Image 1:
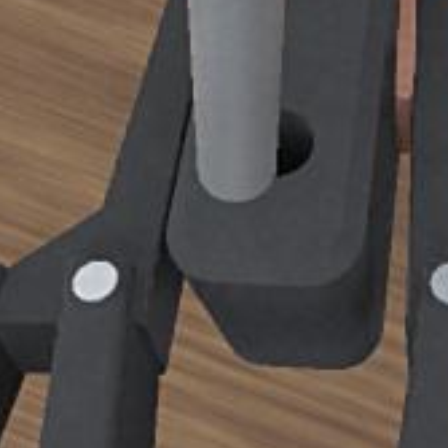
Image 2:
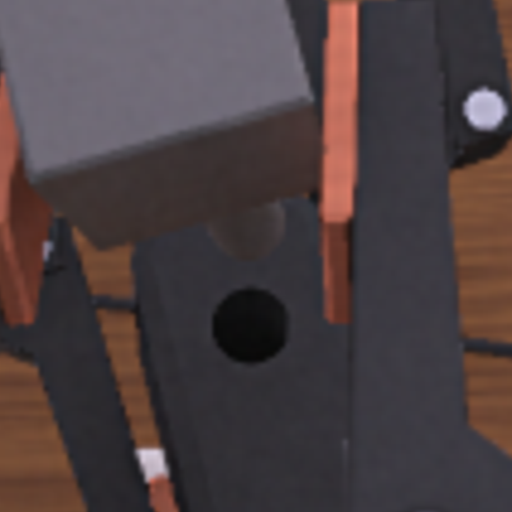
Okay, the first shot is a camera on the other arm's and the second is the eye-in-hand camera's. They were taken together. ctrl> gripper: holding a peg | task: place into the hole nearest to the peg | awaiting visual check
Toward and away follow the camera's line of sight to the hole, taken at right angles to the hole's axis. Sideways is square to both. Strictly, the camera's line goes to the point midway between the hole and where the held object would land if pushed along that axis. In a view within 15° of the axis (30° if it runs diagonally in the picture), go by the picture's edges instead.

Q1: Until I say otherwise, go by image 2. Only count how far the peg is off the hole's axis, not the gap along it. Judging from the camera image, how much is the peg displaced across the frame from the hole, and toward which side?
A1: 1 mm toward the left
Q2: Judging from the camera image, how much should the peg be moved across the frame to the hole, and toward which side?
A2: 1 mm toward the right
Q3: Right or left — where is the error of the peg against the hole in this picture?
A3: Left
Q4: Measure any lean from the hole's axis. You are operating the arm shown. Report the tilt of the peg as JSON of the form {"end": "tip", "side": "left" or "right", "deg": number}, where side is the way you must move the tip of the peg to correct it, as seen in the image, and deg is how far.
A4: {"end": "tip", "side": "left", "deg": 6.0}
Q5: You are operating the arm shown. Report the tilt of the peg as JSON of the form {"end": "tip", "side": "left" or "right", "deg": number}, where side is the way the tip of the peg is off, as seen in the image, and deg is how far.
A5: {"end": "tip", "side": "right", "deg": 6.0}
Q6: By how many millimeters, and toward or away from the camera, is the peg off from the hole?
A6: 8 mm away from the camera.
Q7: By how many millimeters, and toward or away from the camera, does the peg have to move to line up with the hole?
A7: 8 mm toward the camera.
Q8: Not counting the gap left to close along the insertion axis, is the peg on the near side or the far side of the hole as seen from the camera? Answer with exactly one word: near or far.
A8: far
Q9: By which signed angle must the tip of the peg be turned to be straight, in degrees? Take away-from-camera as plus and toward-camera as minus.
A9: -9.3°
